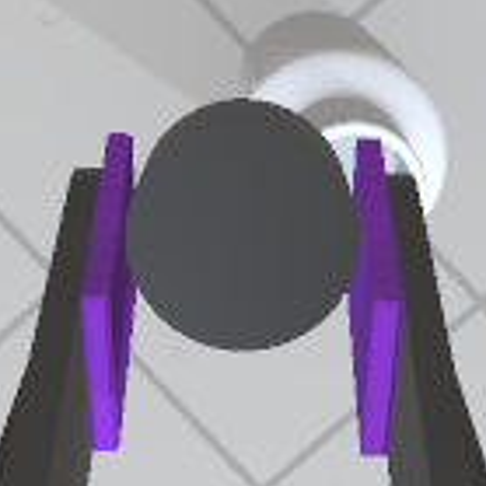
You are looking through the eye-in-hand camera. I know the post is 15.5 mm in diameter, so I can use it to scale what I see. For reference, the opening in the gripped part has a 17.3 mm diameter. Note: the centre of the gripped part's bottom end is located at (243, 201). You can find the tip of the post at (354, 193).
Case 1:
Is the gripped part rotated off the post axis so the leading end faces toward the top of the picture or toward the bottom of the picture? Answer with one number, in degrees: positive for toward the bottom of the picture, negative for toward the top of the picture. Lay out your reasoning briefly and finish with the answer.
Leading end at (243, 201)
10 mm back along its center line: (242, 225)
If it were straight, that would be at (242, 225)
The difference has a component of 0.0 px toward the top of the picture
At about 10.22 px/mm, that's 0.0 / 10.22 = 0.0 mm
Its tail end leans asin(0.0 / 10) = 0° that way
Answer: 0
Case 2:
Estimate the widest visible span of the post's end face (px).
147
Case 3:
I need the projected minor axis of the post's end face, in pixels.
143
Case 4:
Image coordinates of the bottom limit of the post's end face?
(353, 265)
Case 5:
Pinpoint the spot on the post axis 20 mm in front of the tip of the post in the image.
(373, 243)
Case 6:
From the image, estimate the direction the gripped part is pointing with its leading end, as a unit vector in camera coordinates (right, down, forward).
[0.02, -0.12, 0.99]
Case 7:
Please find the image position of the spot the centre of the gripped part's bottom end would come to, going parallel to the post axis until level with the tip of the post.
(243, 196)
